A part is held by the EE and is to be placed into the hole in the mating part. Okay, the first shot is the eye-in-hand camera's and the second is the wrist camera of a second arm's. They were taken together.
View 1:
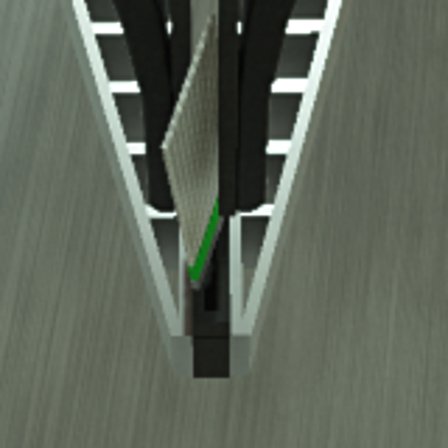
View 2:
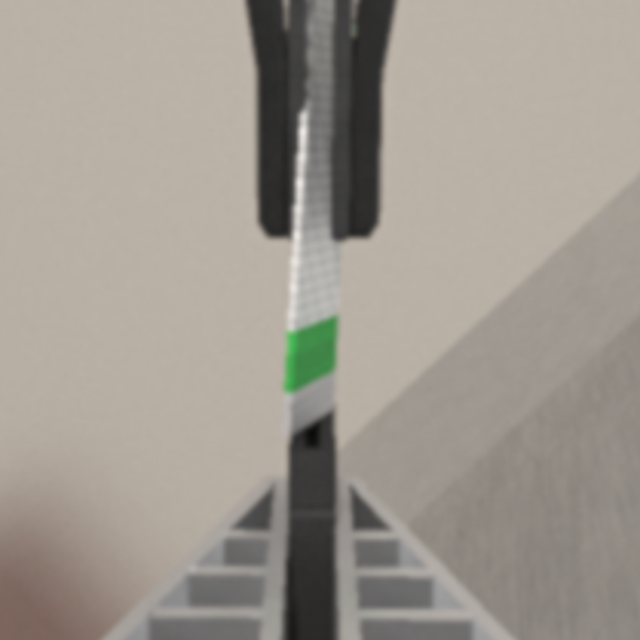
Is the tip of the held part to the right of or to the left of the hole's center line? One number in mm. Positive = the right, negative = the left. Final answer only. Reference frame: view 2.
0
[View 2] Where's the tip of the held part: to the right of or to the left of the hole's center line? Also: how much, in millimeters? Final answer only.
0 mm
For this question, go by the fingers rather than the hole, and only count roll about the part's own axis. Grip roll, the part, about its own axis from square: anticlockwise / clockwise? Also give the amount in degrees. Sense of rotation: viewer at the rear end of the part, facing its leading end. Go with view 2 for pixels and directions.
19° clockwise
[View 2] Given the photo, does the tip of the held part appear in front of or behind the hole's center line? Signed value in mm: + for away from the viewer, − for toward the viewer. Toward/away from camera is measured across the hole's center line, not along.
-2
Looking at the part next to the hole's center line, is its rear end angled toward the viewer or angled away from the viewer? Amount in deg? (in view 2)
5° away
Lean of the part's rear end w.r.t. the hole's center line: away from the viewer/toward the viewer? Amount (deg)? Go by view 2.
5° away
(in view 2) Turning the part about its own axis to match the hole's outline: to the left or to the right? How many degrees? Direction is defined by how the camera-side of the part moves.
19° right
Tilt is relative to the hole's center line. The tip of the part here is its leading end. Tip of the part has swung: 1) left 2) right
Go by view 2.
1
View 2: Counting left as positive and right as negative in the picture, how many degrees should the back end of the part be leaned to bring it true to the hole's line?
3°
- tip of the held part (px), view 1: (213, 237)
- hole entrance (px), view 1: (210, 254)
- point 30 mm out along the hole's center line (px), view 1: (209, 146)
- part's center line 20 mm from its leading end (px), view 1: (205, 182)
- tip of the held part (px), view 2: (308, 421)
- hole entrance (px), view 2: (312, 423)
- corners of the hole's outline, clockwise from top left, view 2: (306, 402), (319, 402), (319, 447), (305, 447)
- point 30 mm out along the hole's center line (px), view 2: (315, 134)
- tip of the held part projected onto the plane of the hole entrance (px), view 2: (308, 429)
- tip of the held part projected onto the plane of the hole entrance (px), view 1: (213, 239)
